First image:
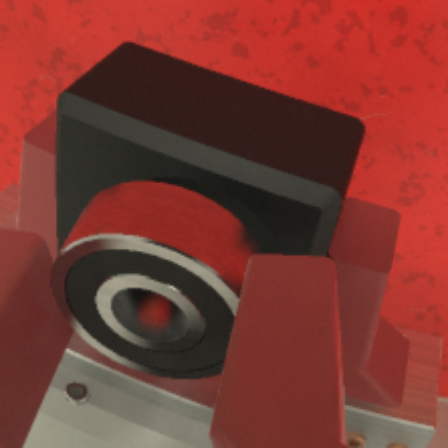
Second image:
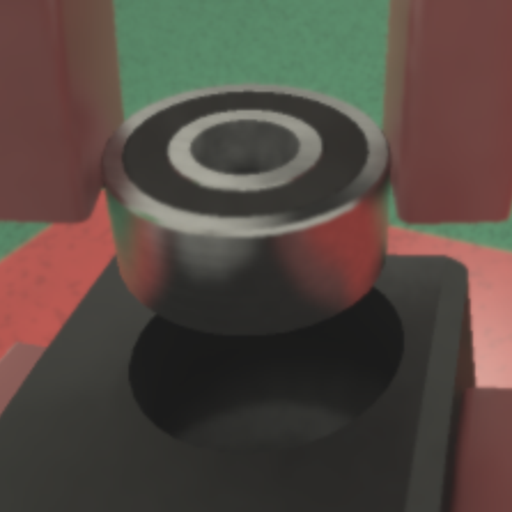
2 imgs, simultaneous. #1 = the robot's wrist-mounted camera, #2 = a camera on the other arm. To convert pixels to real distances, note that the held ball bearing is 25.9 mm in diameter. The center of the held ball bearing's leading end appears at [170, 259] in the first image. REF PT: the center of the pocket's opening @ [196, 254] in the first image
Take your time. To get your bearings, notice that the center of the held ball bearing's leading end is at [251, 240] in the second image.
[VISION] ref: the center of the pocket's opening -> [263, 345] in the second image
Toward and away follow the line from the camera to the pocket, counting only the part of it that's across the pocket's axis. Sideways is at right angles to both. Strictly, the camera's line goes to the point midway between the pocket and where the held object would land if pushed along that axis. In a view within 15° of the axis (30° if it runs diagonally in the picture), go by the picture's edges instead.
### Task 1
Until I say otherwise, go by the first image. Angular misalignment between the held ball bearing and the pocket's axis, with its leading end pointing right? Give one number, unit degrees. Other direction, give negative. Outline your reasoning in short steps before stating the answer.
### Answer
Leading end at [170, 259]
10 mm back along its center line: [149, 315]
If it were straight, that would be at [139, 310]
The difference has a component of 11.1 px right
At about 8.41 px/mm, that's 11.1 / 8.41 = 1.3 mm
Its rear end leans asin(1.3 / 10) = 7° that way, so its leading end points left
Answer: -7
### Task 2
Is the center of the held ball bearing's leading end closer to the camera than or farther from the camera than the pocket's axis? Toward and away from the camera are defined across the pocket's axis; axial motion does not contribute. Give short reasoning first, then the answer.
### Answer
The first image: leading end at [170, 259], pocket at [196, 254]
The second image: leading end at [251, 240], pocket at [263, 345]
Let g be the gap along the axis, d the offset away from the first image's camera, and s the offset to the right in the first image
s ≈ -2.7 mm
In the first image it looks 2.5 mm out along the axis: 0.73 g + 0.69 d + 0.01 s = 2.5
In the second image it looks 9.7 mm out along the axis: 0.77 g - 0.47 d - 0.44 s = 9.7
Solving: g = 8.1 mm, d = -4.9 mm
Answer: closer
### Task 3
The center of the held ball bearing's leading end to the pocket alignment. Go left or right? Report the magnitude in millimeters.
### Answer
2.7 mm right
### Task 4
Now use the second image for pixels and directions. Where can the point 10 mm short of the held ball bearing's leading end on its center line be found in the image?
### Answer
[245, 147]
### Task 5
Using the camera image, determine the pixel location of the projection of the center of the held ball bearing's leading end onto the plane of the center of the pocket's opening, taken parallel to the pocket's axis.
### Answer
[267, 308]
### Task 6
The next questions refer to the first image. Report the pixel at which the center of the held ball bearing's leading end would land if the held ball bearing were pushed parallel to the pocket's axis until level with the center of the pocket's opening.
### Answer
[192, 223]
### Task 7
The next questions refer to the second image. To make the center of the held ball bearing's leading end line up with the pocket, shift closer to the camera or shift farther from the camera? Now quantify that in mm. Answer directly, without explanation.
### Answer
5.4 mm closer
